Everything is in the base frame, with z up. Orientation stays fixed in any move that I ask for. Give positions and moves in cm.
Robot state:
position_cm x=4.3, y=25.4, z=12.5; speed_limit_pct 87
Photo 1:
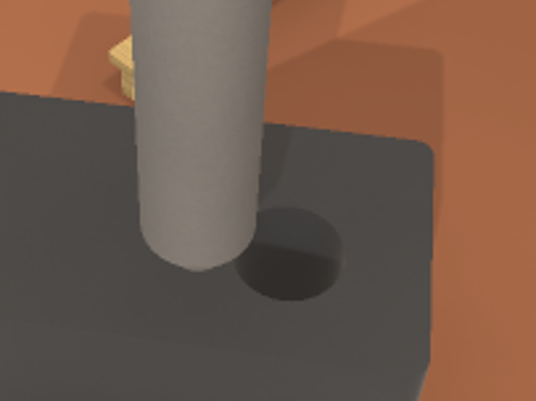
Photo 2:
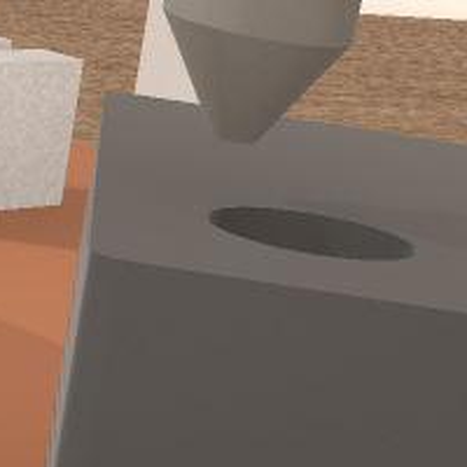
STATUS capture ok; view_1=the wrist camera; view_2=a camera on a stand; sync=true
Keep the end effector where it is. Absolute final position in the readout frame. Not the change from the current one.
x=4.3, y=25.4, z=12.5
